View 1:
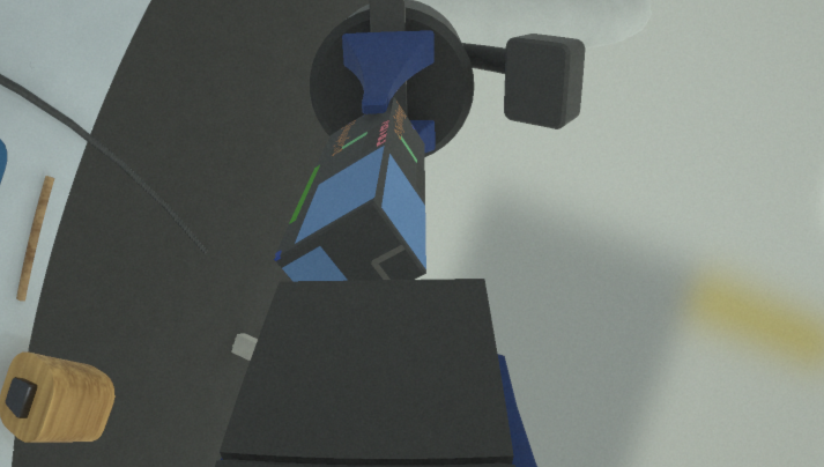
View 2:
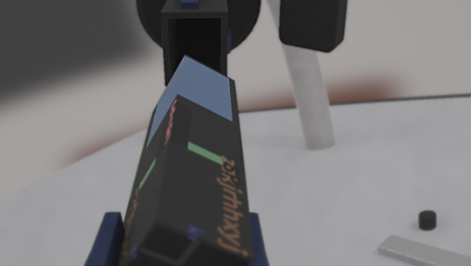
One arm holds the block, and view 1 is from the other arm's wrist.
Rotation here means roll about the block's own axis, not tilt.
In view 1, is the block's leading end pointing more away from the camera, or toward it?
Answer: Toward

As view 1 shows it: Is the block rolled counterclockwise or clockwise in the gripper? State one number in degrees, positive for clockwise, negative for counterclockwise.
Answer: -30.0

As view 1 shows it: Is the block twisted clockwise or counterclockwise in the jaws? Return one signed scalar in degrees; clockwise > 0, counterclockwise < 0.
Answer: -30.0

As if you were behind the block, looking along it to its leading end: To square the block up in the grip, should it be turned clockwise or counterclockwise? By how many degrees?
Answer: Counterclockwise, 30.0°
